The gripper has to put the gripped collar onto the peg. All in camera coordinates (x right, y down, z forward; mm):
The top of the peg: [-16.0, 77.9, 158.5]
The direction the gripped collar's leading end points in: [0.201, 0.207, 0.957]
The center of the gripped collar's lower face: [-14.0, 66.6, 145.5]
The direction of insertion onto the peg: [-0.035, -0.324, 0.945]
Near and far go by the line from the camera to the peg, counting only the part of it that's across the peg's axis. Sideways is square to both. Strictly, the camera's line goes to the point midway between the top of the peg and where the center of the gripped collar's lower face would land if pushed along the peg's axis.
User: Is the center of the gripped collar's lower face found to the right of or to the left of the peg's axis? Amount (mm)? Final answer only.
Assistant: 0 mm

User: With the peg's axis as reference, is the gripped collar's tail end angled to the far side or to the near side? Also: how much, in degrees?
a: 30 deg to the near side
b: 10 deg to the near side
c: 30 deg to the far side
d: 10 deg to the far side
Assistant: a

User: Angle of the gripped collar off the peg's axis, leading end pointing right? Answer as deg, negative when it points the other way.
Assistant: 16

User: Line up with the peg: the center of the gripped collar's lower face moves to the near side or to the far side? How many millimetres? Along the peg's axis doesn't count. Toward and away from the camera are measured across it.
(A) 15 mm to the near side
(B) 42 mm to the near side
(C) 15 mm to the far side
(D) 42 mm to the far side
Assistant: C
